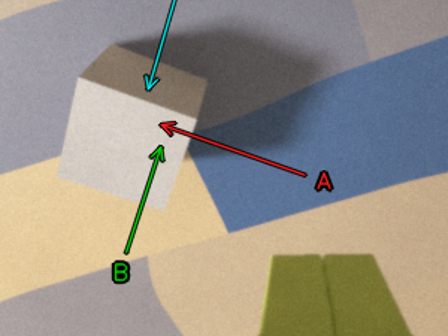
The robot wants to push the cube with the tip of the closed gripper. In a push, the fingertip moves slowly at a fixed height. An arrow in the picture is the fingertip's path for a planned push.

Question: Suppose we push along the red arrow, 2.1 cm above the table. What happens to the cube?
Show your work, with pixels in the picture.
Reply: The push goes from (304, 175) to (161, 124).
In the picture, it goes mostly left.
The center of mass is at (137, 125). Projected to the push's height, it's at (134, 131).
The push's line passes above the center of mass.
Pushing left, above the center of mass, turns it counterclockwise.
Answer: It slides, and turns counterclockwise by about 25° (seen from above).
